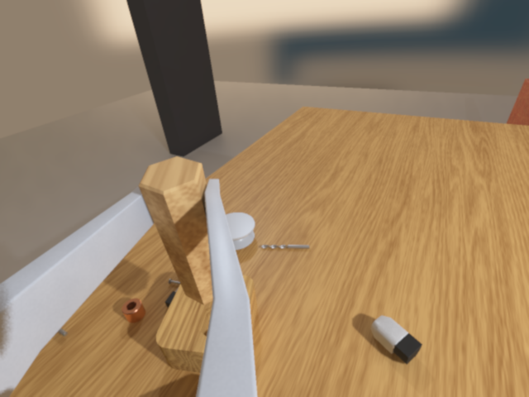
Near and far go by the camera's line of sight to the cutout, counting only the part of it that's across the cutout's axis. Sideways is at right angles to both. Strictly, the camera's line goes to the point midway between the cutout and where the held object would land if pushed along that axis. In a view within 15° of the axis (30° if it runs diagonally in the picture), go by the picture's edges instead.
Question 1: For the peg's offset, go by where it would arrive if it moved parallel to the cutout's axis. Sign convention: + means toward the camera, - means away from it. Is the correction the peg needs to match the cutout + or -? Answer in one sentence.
The correction is +.

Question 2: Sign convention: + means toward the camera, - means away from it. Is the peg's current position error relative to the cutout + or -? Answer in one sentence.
The error is -.

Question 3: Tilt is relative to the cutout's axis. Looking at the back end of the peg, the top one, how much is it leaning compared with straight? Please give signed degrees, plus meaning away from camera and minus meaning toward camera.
-6°

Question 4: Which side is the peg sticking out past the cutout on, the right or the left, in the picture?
left

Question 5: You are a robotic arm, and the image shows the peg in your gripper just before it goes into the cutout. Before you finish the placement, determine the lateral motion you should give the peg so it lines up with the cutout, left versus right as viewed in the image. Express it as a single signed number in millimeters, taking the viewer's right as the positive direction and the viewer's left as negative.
+1 mm

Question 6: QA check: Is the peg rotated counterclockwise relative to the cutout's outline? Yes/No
Yes

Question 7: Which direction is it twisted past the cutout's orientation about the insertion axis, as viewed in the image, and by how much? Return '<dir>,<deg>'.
counterclockwise,10
